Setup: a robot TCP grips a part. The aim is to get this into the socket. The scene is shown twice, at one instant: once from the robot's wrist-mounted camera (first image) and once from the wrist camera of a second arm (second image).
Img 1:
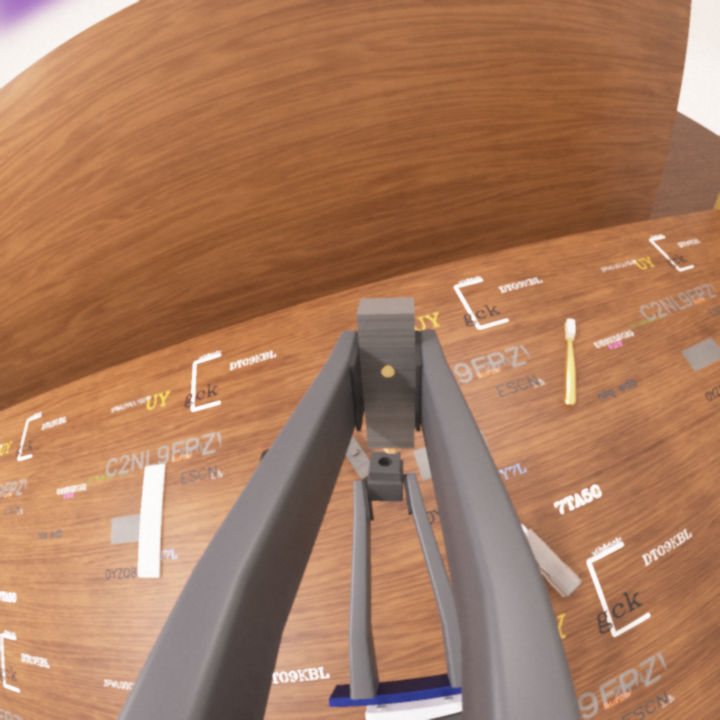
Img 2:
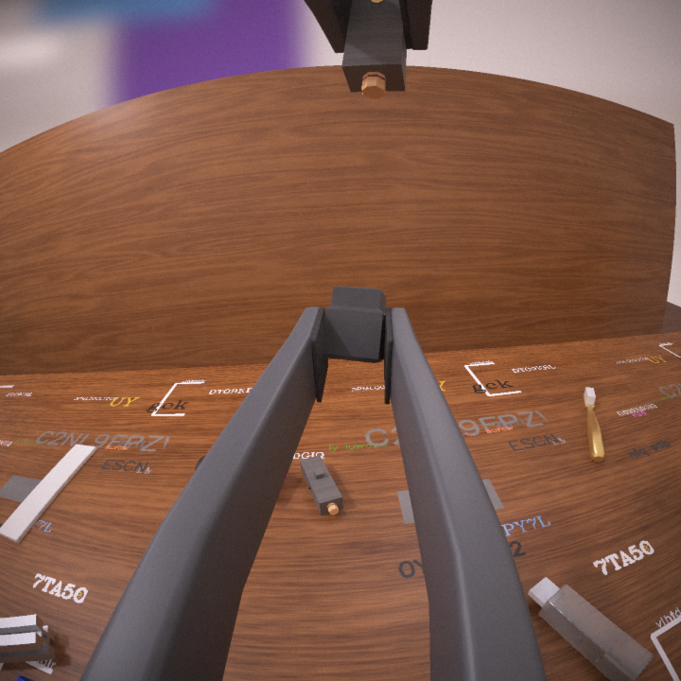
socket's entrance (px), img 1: (385, 461)
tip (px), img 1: (392, 448)
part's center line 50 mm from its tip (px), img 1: (387, 325)
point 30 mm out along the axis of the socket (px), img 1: (383, 418)
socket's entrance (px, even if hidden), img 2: (361, 291)
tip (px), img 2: (373, 92)
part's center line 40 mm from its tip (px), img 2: (380, 9)
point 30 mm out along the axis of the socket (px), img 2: (369, 210)
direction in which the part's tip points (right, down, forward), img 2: [-0.10, 0.99, -0.01]
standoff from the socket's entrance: 50.2 mm
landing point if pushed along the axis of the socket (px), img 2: (356, 263)
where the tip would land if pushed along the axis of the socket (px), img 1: (394, 526)
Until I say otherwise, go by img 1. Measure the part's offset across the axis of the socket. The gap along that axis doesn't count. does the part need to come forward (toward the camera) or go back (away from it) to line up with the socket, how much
back, 42.6 mm
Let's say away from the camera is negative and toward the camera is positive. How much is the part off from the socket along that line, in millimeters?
+42.6 mm
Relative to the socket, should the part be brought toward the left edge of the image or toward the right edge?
It should be brought toward the left edge.
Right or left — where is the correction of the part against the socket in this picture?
Left
